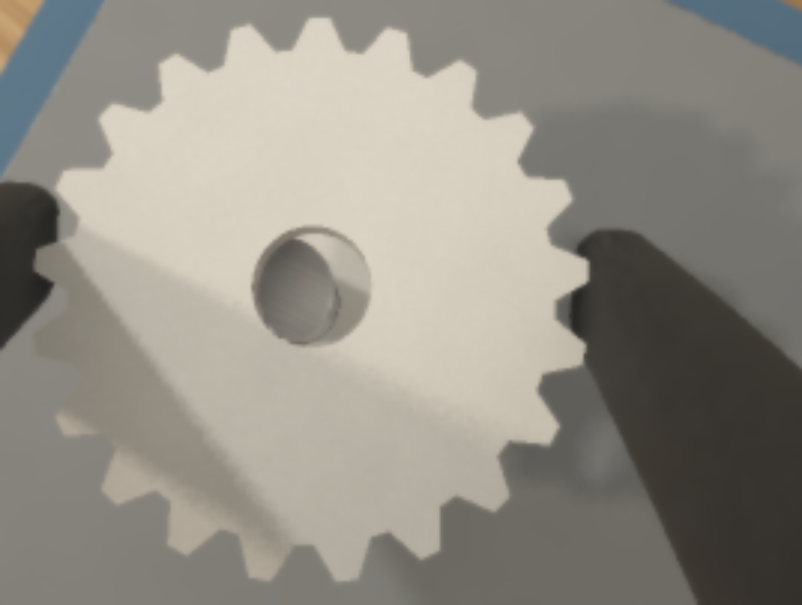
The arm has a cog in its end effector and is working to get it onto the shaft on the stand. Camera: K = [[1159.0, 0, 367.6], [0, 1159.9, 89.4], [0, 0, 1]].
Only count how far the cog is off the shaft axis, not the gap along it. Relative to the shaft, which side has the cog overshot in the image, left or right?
Right
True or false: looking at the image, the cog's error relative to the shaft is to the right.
True
